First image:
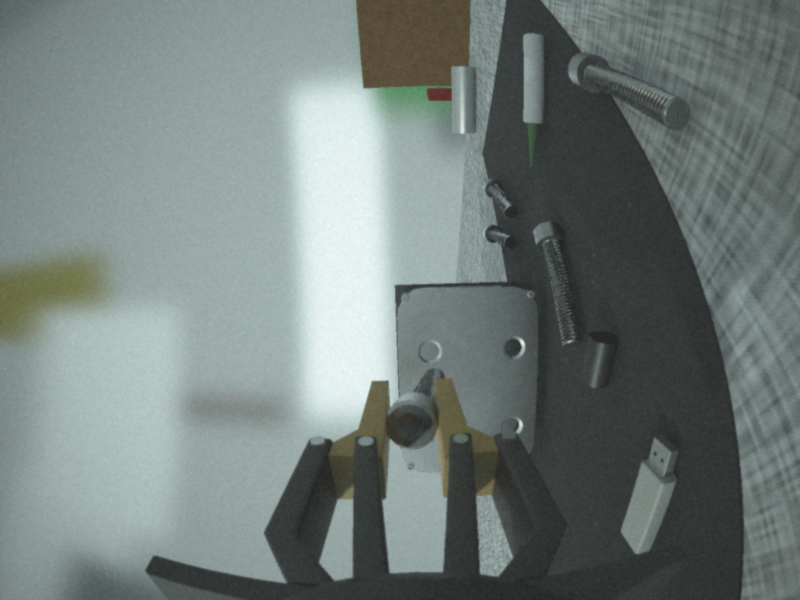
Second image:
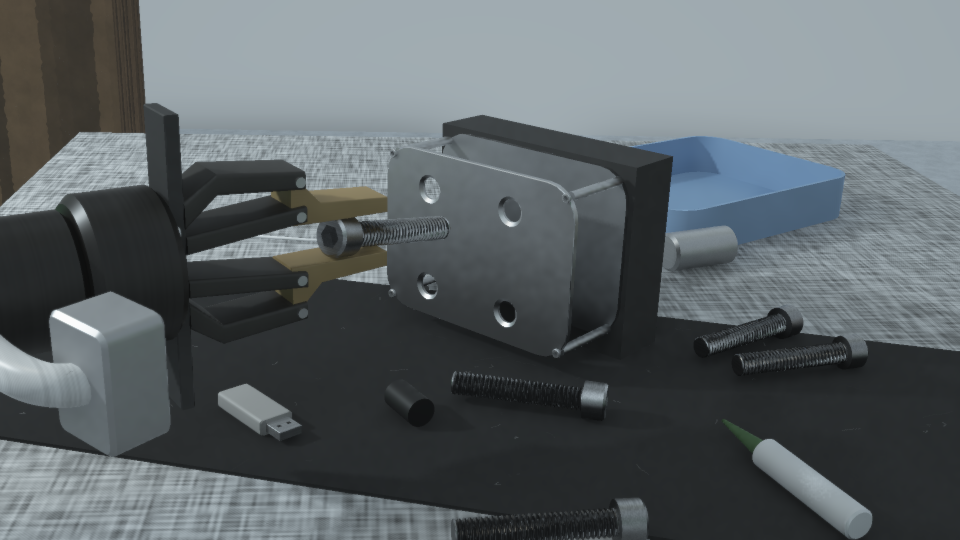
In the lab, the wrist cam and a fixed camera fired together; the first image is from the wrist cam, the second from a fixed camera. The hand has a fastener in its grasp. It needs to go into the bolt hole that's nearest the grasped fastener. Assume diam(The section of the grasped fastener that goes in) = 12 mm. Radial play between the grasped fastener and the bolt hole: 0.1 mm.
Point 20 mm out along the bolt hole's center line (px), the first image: (431, 357)
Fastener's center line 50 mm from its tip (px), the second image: (371, 233)
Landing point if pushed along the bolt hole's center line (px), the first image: (430, 360)
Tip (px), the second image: (441, 227)
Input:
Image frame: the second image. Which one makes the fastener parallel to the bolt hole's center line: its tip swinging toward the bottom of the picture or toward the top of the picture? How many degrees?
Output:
Up, 8 degrees
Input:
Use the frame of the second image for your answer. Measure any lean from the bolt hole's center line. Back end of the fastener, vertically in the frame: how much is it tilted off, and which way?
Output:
8°, up
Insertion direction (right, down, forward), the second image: [0.65, -0.24, 0.72]
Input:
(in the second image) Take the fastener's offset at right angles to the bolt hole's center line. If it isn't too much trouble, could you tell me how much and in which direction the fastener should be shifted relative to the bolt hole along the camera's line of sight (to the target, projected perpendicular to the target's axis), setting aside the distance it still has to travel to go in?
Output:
5.2 mm toward the camera
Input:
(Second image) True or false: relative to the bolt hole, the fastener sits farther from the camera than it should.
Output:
True
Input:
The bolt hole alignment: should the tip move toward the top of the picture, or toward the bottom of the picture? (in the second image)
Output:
Down
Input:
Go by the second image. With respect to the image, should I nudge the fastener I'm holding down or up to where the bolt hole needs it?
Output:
down
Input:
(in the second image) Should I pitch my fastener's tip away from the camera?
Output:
No.
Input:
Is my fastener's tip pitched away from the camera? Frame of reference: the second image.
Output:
Yes.
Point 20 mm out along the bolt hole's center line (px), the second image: (485, 219)
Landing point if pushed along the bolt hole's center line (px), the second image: (501, 209)
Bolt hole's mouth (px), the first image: (429, 351)
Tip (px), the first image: (434, 377)
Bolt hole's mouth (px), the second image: (509, 211)
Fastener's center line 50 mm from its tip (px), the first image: (421, 404)
